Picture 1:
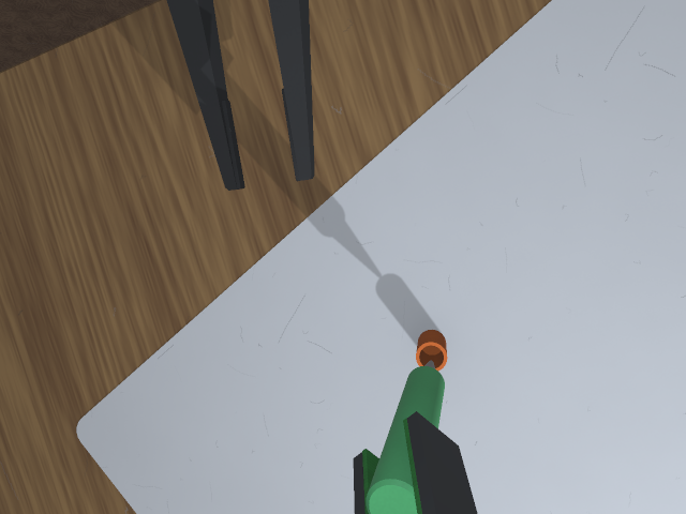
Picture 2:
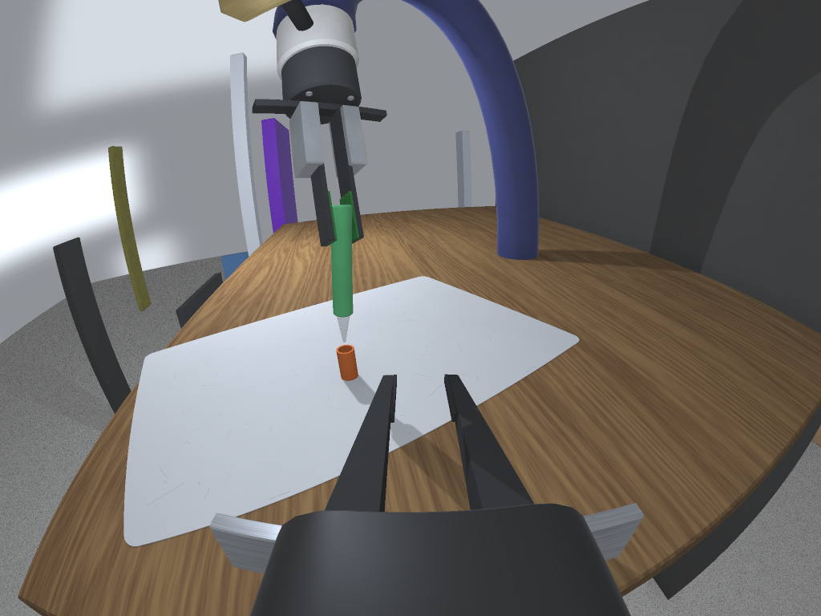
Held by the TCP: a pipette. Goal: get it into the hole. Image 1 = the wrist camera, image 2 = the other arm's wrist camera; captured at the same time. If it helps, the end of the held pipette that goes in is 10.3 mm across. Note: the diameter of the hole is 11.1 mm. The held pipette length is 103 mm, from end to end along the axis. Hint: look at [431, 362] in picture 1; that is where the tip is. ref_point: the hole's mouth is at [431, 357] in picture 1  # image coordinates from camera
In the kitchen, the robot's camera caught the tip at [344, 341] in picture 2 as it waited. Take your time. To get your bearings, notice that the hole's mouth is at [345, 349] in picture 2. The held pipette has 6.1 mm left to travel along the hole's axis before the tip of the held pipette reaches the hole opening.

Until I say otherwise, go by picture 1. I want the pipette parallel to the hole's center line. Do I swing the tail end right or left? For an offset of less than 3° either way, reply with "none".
Right
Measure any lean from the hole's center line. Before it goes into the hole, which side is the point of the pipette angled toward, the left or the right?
It's angled toward the right.
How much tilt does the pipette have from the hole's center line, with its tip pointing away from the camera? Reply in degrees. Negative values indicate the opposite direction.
-4.1
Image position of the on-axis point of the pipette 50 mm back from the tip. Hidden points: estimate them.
[418, 413]
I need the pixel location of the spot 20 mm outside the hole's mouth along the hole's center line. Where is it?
[431, 370]
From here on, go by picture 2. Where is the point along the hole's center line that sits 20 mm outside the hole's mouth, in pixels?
[341, 325]
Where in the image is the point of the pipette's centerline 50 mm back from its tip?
[342, 278]
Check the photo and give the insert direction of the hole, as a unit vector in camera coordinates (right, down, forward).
[0.05, 0.92, 0.39]
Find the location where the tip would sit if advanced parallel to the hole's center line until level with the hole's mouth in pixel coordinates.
[345, 348]
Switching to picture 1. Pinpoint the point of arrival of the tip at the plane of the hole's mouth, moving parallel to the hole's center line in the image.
[431, 358]
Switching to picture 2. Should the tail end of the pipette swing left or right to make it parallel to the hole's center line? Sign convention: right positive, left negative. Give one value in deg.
-5.6
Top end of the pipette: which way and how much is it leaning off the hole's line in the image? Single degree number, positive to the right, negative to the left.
5.6°
